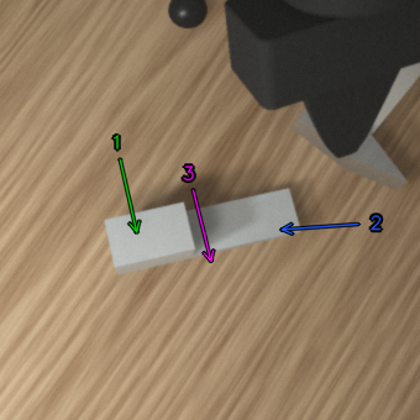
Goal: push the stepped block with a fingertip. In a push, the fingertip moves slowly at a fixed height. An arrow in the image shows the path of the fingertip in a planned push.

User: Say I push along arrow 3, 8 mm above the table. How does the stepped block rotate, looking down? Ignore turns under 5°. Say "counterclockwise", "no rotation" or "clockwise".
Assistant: clockwise
